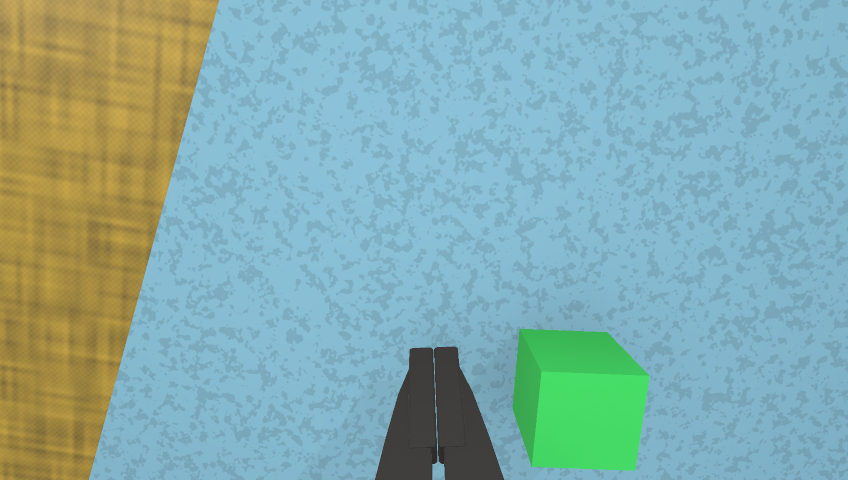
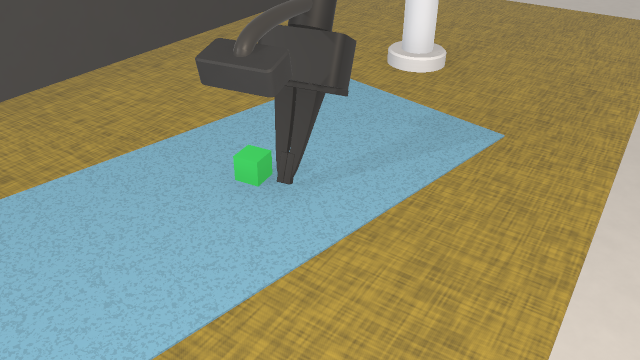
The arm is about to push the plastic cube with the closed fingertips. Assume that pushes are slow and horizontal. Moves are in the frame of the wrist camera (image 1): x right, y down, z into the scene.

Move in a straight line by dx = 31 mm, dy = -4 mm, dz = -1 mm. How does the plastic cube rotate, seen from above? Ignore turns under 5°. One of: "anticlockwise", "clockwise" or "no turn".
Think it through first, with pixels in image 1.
The push goes from (433, 356) to (538, 343).
In image 1, it goes mostly right.
The center of mass is at (572, 394). Projected to the push's height, it's at (567, 385).
The push's line passes above the center of mass.
Pushing right, above the center of mass, turns it clockwise.
Answer: clockwise
